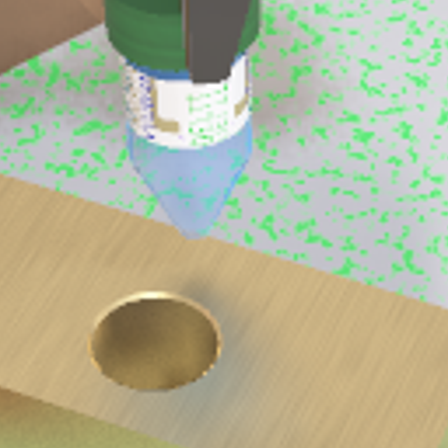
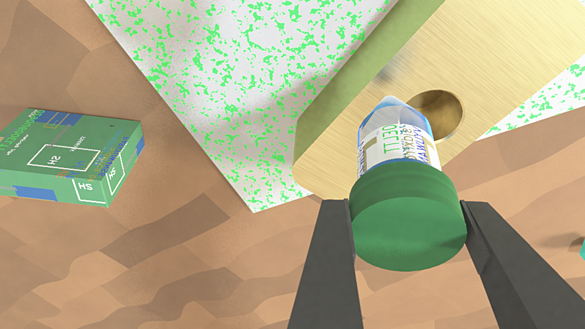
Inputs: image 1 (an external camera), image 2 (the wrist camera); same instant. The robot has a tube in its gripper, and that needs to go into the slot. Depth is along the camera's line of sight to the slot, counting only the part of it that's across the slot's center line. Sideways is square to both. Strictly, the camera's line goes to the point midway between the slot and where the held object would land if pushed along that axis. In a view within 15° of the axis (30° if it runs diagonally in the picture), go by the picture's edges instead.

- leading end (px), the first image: (194, 230)
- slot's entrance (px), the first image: (154, 340)
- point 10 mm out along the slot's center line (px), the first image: (153, 304)
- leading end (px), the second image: (389, 102)
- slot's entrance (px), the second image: (431, 118)
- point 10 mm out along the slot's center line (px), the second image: (436, 133)
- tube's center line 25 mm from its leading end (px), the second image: (394, 145)
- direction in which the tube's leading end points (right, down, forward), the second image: [0.12, -0.64, 0.76]
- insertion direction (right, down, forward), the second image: [0.06, -0.63, 0.77]
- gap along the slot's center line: 8.5 mm
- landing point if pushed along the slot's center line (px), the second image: (386, 90)
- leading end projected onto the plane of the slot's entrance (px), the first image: (195, 261)
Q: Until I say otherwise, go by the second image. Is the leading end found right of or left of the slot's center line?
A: left
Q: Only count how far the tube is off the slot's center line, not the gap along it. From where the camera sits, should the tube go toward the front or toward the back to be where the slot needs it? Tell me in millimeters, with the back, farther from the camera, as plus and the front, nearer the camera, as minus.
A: +18.2 mm
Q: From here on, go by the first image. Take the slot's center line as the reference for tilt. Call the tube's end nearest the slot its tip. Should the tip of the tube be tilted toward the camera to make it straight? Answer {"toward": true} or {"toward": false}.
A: {"toward": false}
